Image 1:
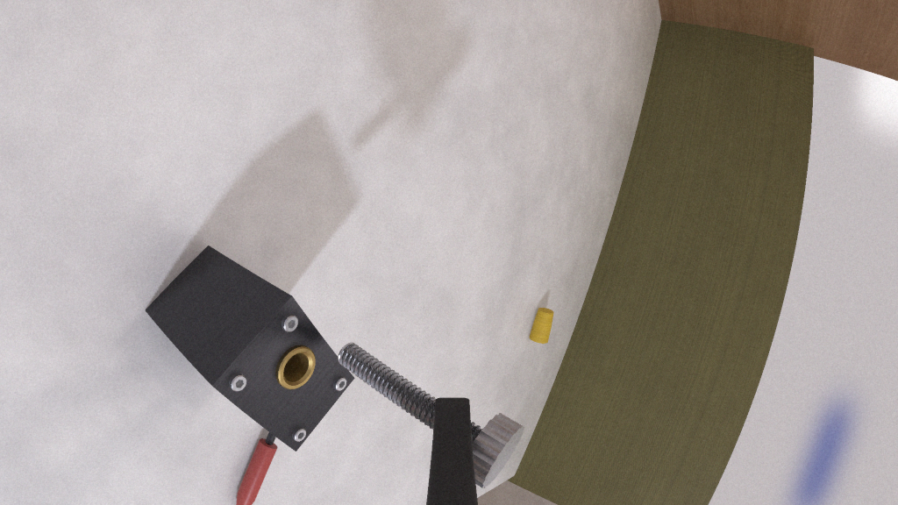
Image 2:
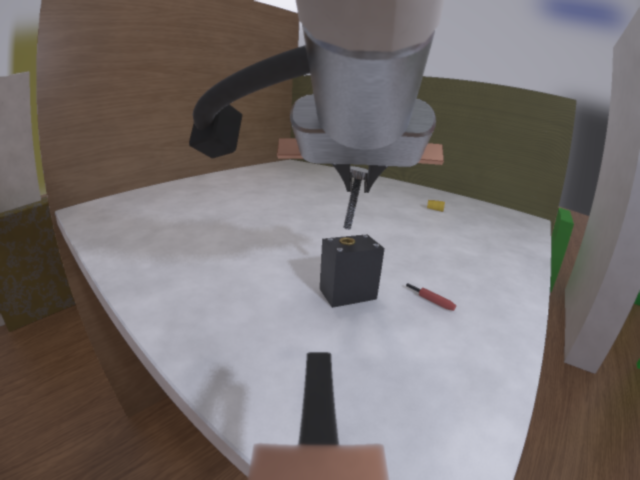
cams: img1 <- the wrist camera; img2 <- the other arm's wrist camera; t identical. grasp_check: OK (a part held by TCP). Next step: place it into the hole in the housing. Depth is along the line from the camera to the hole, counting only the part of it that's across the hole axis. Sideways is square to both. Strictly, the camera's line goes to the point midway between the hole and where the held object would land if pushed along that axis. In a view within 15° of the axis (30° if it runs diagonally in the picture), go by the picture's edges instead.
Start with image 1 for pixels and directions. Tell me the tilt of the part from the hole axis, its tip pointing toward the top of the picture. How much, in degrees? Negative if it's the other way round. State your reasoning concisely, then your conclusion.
Tip at [346, 352]
50 mm back along its center line: [483, 445]
If it were straight, that would be at [487, 429]
The difference has a component of 15.6 px toward the bottom of the picture
At about 3.89 px/mm, that's 15.6 / 3.89 = 4.0 mm
Its tail end leans asin(4.0 / 50) = 5° that way, so its tip points toward the top of the picture
Answer: 5

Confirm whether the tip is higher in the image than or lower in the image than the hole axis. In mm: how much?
Higher, 12.1 mm

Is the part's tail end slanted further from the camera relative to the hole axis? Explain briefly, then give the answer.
Tip at [346, 352]
50 mm back along its center line: [483, 445]
If it were straight, that would be at [487, 429]
The difference has a component of 6.1 px further from the camera
At about 1.2 px/mm, that's 6.1 / 1.2 = 5.1 mm
Its tail end leans asin(5.1 / 50) = 6° that way, so its tip points nearer to the camera
Answer: Yes

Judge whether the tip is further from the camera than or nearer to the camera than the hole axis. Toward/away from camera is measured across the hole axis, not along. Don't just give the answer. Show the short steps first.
Image 1: tip at [346, 352], hole at [298, 369]
Image 2: tip at [347, 228], hole at [347, 240]
Let g be the gap along the axis, d the offset away from image 1's camera, and s the offset downward in image 1
s ≈ -12.1 mm
In image 1 it looks 9.2 mm out along the axis: 0.74 g + 0.67 d + 0.04 s = 9.2
In image 2 it looks -1.3 mm across the axis (right is positive): 0.79 d + 0.61 s = -1.3
Solving: g = 6.1 mm, d = 7.7 mm
Answer: Further
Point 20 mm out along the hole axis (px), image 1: [344, 400]
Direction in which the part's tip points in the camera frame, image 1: [-0.80, -0.38, 0.46]
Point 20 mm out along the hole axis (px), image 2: [349, 219]
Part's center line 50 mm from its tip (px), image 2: [358, 176]
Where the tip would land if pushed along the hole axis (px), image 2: [346, 234]
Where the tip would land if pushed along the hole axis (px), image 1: [333, 345]

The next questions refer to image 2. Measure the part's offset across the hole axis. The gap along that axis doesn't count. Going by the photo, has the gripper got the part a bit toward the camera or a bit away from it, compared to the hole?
A bit away from the camera, 14.3 mm.

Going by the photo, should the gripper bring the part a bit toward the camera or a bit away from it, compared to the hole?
A bit toward the camera, 14.3 mm.
